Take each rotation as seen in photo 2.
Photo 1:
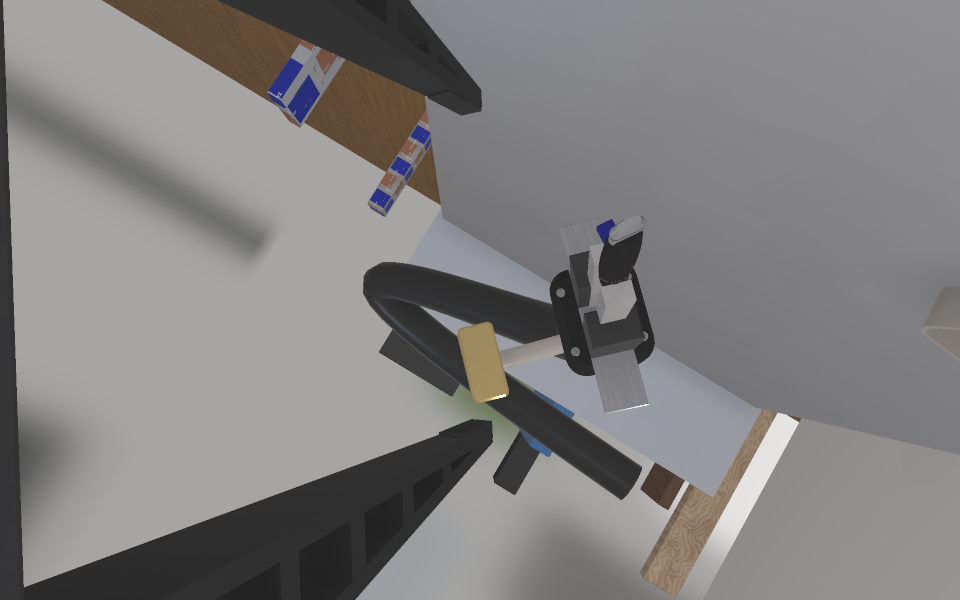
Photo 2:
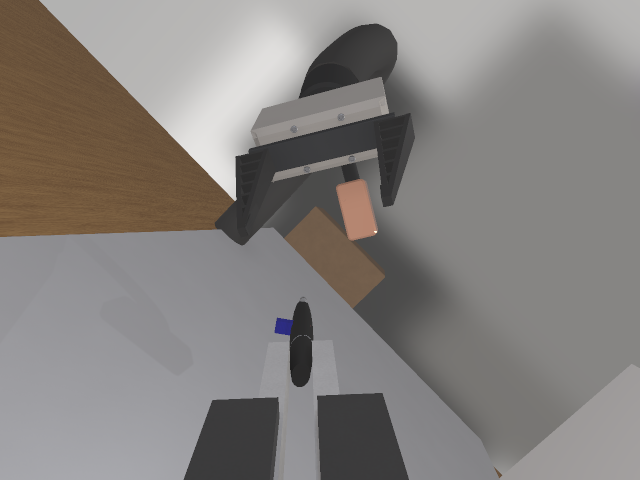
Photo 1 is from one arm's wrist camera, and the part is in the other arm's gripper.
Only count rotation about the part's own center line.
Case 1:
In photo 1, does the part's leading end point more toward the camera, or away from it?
Toward
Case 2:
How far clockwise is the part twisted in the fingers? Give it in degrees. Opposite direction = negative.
12
